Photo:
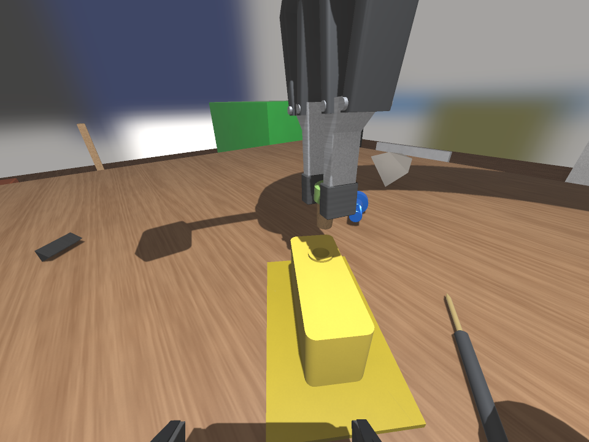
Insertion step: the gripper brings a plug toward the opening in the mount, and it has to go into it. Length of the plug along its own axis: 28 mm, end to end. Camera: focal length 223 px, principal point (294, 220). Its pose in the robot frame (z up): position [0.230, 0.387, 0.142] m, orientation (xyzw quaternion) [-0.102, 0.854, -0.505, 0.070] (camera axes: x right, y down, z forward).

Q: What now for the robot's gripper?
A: Swing the plug's back end 4 deg farther from the camera, pivoting on its tip. Move the plug 1.4 mm left and 2.8 mm farther from the camera. Then push it straight in.
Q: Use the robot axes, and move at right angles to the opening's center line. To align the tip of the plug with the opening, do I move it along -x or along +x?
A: +x
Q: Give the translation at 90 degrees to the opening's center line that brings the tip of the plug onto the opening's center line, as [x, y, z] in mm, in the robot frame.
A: [1.7, -2.6, 0.0]
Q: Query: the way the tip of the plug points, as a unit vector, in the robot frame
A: [0.04, -0.06, -1.00]
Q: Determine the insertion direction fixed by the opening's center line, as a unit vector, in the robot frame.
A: [0.00, 0.00, -1.00]
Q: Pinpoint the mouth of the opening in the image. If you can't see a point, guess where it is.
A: (320, 252)
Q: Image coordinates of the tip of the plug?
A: (324, 225)
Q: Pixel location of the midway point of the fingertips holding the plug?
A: (326, 206)
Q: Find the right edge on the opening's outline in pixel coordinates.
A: (329, 253)
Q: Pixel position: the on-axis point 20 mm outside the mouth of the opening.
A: (321, 228)
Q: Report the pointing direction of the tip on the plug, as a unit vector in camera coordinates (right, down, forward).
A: [0.00, 0.84, 0.54]
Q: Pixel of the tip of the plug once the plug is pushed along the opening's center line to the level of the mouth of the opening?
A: (322, 255)
